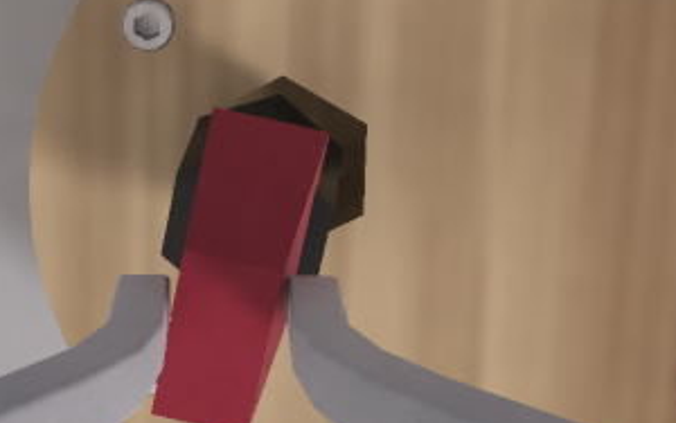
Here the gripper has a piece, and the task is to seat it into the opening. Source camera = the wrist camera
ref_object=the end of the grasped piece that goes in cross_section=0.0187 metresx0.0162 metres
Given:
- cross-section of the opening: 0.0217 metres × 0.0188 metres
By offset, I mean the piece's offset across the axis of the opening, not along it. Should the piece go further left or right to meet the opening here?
right

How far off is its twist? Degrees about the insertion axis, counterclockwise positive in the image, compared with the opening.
-10.4

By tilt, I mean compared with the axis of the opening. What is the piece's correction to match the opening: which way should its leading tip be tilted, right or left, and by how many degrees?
Left, 3.3 degrees
